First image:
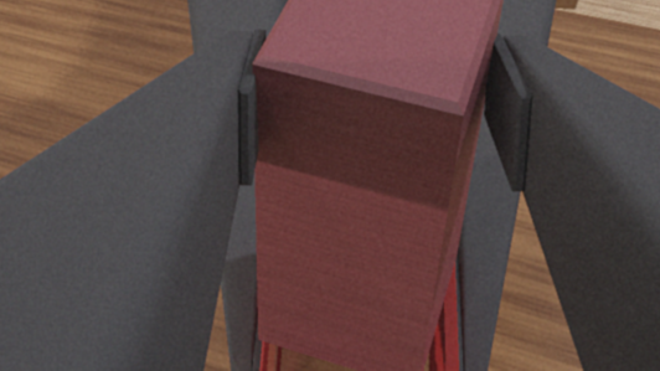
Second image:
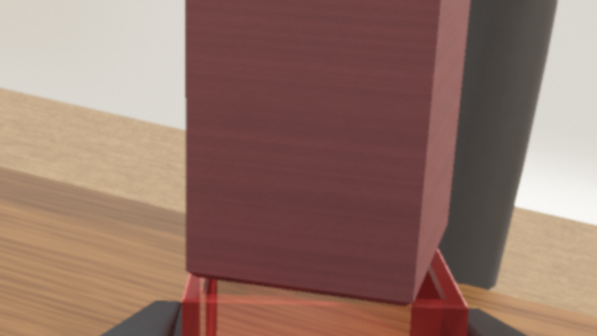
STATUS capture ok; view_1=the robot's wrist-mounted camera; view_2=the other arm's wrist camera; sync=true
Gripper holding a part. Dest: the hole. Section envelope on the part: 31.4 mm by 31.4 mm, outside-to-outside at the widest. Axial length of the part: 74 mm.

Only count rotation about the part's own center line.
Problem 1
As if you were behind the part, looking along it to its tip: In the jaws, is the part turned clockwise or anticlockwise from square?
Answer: clockwise

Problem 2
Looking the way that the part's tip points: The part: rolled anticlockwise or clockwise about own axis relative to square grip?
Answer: clockwise

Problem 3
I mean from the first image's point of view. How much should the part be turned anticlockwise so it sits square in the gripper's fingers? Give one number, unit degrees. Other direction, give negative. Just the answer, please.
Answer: 17.0

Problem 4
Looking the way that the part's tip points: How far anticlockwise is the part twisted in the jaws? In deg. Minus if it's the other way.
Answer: -17.0
